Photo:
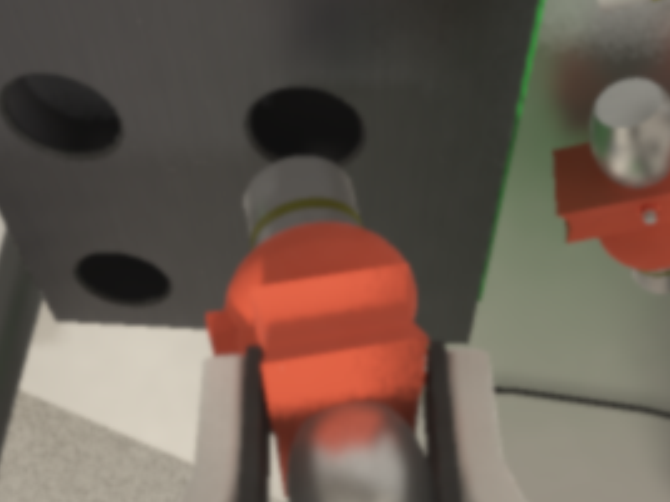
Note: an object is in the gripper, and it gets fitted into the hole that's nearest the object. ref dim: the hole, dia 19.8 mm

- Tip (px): [297, 192]
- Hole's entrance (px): [305, 132]
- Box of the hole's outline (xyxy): [248, 90, 361, 170]
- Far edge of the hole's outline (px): [300, 169]
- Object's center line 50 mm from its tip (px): [357, 473]
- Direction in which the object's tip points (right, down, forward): [-0.20, -0.84, 0.50]
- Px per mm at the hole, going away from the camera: 4.0
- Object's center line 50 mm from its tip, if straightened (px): [262, 482]
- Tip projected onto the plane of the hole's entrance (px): [307, 111]

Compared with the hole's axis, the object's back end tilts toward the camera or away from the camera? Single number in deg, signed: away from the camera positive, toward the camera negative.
-2.9

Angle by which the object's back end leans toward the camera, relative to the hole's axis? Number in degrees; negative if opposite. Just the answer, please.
2.9

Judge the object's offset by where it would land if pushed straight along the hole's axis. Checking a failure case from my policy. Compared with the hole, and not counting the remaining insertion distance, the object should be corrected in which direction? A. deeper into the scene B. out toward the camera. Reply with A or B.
A

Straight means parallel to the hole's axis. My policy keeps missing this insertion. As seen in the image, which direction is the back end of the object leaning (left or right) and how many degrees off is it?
Right, 14.4 degrees

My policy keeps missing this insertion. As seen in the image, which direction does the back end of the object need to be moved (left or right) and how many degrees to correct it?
Left, 14.4 degrees
